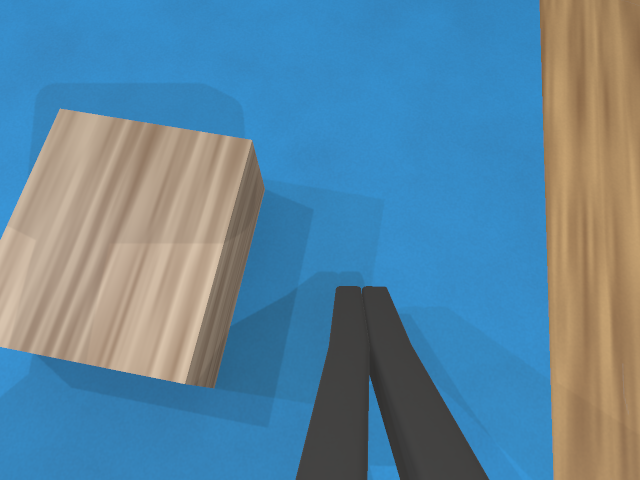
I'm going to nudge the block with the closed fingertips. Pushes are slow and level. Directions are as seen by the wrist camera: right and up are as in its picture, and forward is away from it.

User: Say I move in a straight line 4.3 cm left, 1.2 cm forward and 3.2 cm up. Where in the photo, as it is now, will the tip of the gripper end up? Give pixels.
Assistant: (199, 179)

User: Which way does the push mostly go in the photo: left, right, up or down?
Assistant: left

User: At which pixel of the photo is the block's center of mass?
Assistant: (138, 250)

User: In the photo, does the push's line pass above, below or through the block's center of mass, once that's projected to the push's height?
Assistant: Above it

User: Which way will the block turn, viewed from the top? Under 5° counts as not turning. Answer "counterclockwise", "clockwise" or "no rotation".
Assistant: counterclockwise

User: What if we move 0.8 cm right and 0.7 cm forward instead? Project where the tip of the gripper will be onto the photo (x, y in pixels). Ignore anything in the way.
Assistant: (390, 299)
